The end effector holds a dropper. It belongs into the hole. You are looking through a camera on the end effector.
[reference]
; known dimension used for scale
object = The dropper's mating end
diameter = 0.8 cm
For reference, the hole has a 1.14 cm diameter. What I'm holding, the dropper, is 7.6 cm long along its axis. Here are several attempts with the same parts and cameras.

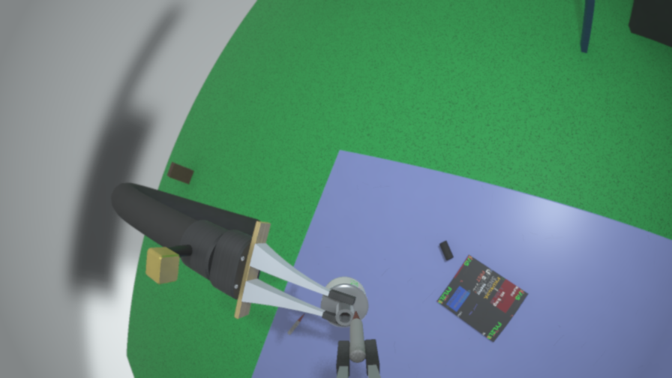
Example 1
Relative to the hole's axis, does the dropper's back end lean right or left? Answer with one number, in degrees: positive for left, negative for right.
2

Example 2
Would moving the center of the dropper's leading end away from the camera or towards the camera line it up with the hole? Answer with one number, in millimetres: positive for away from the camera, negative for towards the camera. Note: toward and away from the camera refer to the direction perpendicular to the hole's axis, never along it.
14.1

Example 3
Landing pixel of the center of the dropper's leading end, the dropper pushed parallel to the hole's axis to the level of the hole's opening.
(354,303)

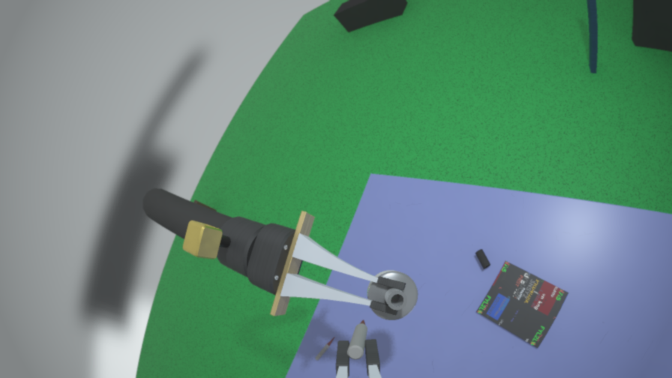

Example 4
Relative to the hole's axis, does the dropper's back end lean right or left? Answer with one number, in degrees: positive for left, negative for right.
4

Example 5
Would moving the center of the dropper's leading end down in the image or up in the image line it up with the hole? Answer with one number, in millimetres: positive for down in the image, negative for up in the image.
-16.1

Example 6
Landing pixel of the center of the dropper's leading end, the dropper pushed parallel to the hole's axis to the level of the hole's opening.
(363,318)

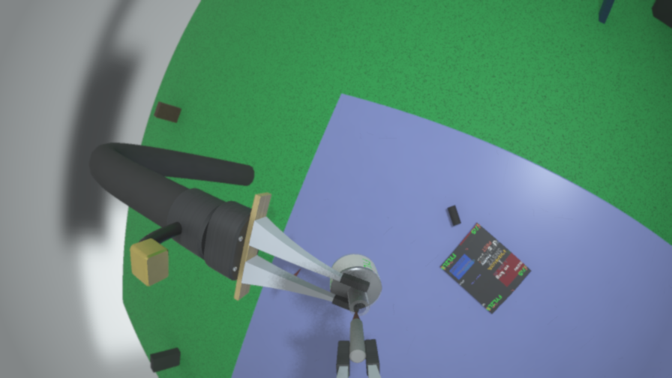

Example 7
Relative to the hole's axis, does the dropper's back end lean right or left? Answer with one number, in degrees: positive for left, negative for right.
2

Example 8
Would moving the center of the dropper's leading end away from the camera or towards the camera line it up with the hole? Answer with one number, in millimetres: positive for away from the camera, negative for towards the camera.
1.1

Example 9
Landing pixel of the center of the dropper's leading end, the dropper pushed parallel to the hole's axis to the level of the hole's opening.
(355,308)

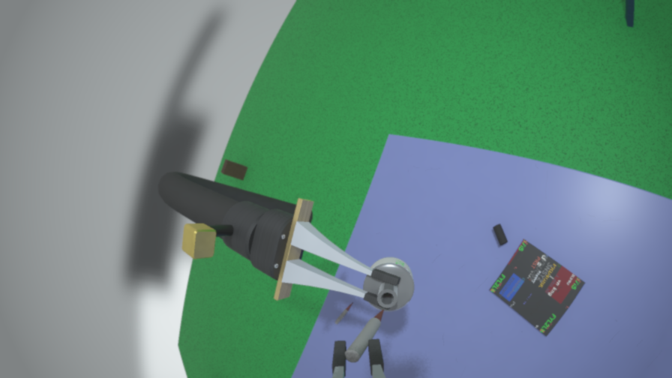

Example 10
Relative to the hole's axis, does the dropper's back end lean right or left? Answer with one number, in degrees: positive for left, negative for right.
10

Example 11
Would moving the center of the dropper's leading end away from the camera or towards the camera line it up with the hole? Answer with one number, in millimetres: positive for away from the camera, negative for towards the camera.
-7.3

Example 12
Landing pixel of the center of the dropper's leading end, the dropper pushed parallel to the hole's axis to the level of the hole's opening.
(383,305)

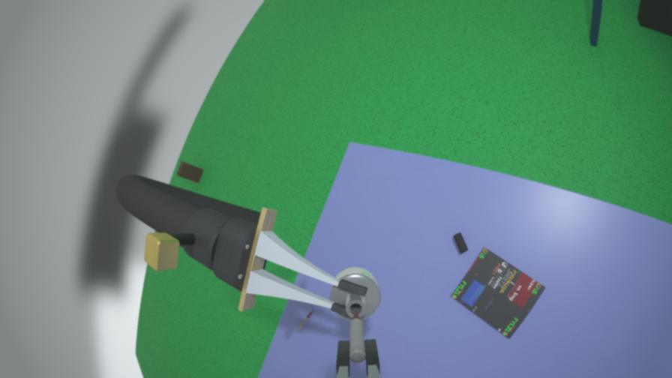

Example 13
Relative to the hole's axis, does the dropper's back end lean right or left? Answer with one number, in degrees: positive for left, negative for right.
0

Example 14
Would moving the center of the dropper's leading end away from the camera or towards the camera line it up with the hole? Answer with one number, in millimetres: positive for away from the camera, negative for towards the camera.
0.0

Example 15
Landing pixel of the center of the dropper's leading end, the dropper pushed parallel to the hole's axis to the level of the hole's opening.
(355,309)

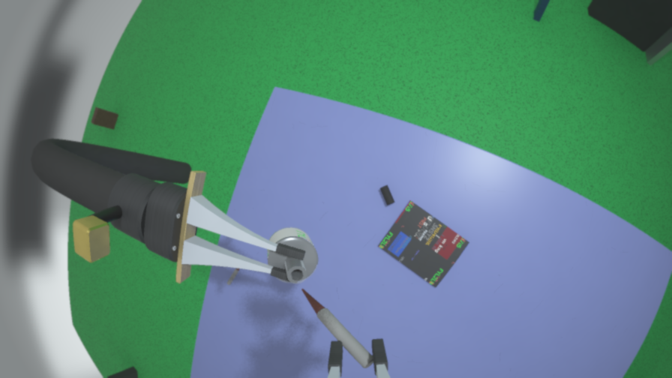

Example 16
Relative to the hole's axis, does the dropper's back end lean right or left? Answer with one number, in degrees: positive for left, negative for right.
-19

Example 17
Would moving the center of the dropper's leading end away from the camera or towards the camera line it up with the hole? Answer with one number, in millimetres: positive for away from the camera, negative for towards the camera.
5.6

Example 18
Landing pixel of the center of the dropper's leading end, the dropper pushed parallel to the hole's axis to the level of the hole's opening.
(296,269)

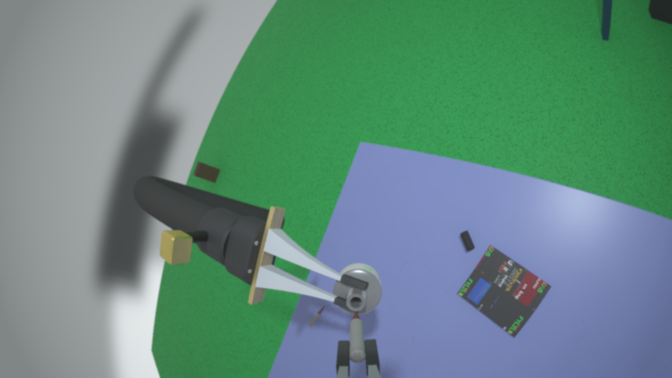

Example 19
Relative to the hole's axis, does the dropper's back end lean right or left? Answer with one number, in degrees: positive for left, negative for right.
-4

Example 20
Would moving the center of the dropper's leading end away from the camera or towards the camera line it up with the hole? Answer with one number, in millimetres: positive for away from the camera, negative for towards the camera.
-1.4

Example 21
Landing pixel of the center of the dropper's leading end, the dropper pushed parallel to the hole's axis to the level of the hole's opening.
(357,304)

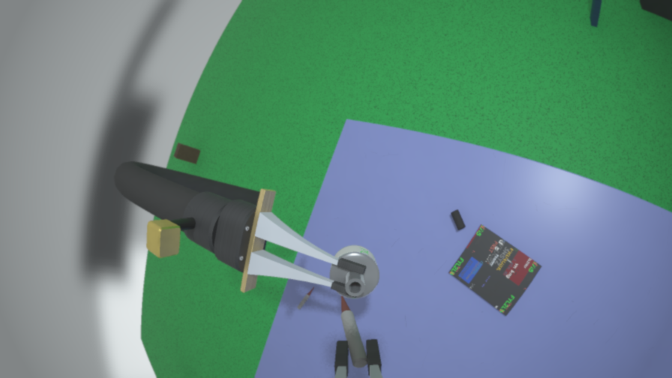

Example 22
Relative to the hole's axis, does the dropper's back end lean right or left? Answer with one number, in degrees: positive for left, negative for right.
-10

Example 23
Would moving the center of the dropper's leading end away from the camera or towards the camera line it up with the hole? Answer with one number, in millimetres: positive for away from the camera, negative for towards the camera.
-0.3

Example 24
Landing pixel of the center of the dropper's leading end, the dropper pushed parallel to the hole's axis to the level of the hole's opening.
(342,287)
